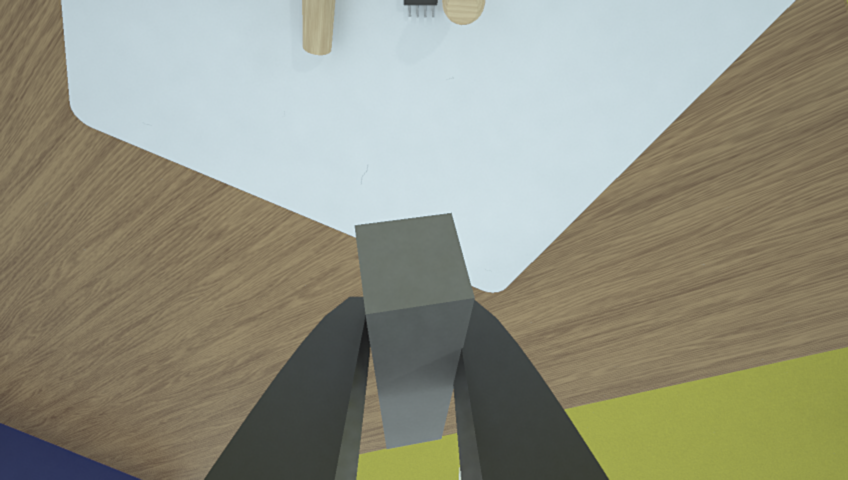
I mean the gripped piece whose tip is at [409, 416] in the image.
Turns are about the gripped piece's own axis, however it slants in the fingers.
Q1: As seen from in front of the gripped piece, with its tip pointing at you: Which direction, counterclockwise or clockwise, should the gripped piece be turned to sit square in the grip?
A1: counterclockwise
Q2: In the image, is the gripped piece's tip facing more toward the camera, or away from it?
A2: away
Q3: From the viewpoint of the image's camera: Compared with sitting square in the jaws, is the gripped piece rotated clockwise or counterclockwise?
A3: counterclockwise
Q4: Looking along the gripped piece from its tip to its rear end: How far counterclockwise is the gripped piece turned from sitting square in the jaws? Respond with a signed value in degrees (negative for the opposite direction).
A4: -10
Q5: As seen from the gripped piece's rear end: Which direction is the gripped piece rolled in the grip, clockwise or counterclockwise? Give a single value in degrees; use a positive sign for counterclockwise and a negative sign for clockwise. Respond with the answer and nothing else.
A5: +10
